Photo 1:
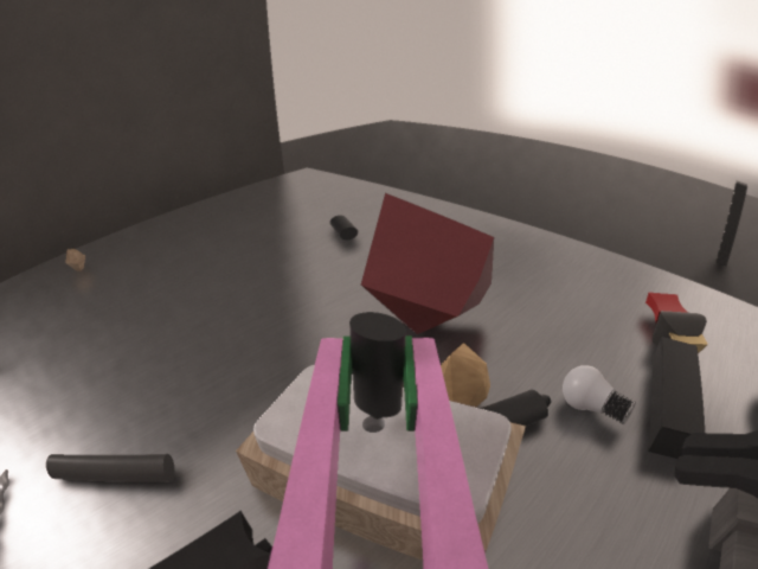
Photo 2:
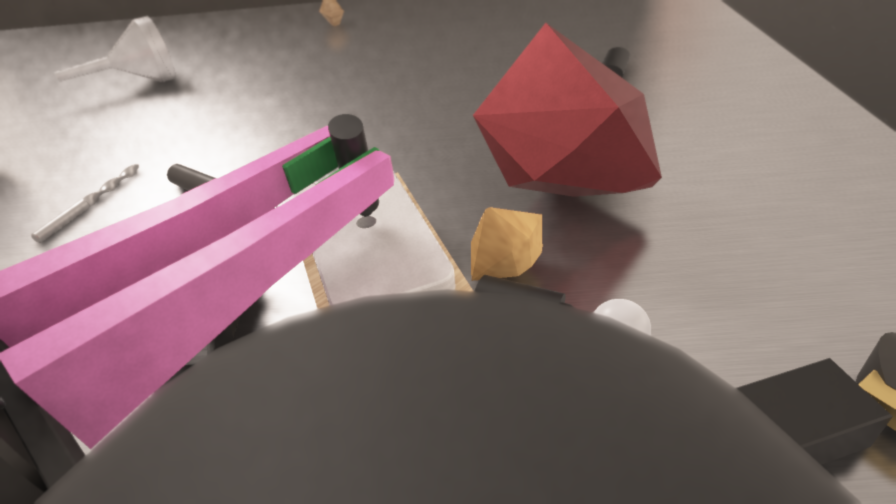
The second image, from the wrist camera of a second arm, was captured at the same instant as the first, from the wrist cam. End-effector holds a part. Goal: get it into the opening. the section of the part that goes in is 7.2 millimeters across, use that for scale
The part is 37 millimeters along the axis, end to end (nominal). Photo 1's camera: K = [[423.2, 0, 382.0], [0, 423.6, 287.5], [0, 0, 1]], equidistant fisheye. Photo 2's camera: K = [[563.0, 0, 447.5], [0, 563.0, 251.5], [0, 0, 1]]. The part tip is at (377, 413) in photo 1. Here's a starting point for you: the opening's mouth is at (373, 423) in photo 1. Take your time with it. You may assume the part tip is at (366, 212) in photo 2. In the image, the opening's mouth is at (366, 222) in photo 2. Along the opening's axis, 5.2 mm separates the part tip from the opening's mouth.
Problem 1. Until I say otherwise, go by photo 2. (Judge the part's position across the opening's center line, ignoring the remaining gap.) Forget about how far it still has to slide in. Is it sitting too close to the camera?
Yes
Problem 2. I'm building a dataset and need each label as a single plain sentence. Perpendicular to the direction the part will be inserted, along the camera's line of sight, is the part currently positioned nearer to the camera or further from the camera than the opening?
It is positioned nearer to the camera.
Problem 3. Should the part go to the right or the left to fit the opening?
It should go to the left.
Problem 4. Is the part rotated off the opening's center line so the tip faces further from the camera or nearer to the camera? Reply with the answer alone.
further
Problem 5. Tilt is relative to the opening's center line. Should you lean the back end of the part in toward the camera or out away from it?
away
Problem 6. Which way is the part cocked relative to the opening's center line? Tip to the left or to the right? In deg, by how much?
1.4° right
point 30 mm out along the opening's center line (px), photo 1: (367, 356)
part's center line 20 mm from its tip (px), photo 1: (377, 371)
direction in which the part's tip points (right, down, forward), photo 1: [-0.01, 0.83, 0.56]
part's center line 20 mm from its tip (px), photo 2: (355, 169)
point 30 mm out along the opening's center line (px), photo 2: (351, 153)
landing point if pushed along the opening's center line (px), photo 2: (368, 223)
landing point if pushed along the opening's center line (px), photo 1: (378, 424)
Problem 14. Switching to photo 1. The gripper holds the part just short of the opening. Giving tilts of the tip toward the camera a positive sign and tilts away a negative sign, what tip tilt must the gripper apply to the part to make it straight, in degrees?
+4.0°
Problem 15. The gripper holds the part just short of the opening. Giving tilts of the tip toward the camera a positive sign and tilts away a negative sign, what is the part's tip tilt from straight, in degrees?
-4.0°
